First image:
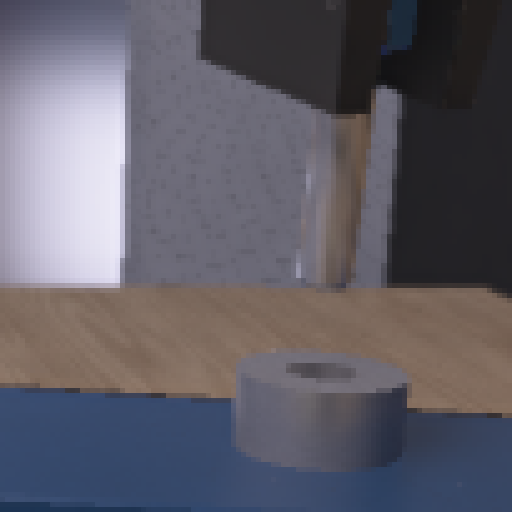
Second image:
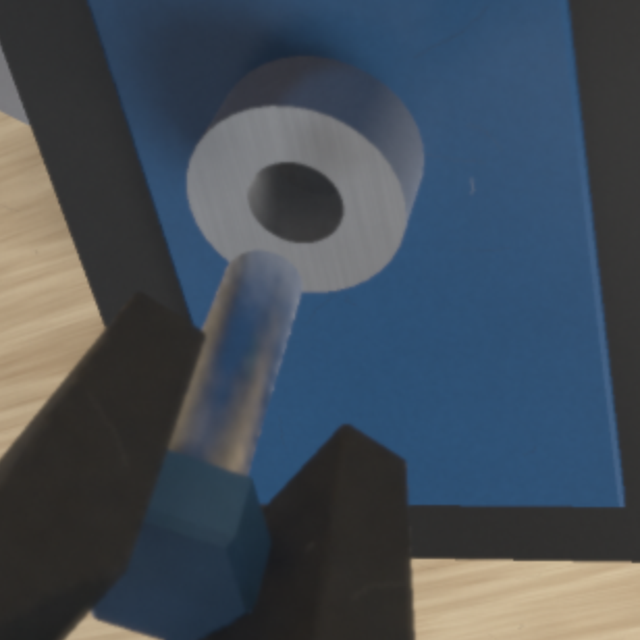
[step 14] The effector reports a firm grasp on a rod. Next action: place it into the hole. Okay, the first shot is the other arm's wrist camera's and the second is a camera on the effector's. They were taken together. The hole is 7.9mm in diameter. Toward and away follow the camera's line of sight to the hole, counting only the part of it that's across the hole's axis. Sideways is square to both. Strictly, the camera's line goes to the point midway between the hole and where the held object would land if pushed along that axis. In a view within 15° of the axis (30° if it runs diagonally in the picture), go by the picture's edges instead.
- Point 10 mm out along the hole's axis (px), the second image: (260, 280)
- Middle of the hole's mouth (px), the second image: (295, 203)
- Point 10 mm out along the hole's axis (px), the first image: (330, 275)
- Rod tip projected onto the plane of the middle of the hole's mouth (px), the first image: (317, 370)
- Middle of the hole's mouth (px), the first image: (323, 370)
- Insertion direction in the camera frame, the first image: [-0.08, 0.93, 0.36]
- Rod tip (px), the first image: (323, 284)
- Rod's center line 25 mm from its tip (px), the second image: (179, 526)
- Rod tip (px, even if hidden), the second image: (265, 277)
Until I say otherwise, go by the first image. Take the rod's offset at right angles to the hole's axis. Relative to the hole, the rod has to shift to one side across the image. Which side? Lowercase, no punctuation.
right
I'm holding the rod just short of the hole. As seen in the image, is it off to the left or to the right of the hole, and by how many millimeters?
To the left, 1 mm
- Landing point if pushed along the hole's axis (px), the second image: (295, 209)
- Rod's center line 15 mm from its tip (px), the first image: (341, 136)
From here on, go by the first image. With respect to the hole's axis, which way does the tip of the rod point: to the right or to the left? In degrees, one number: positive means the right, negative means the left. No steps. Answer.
-3
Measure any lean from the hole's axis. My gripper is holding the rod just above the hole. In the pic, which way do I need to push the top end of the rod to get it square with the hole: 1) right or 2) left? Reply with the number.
2
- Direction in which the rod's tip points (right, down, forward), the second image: [0.06, -0.49, 0.87]
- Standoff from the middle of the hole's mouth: 9 mm
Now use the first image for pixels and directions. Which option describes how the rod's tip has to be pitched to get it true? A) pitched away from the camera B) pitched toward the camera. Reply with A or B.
B
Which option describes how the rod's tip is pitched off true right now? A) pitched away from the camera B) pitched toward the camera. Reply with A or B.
A
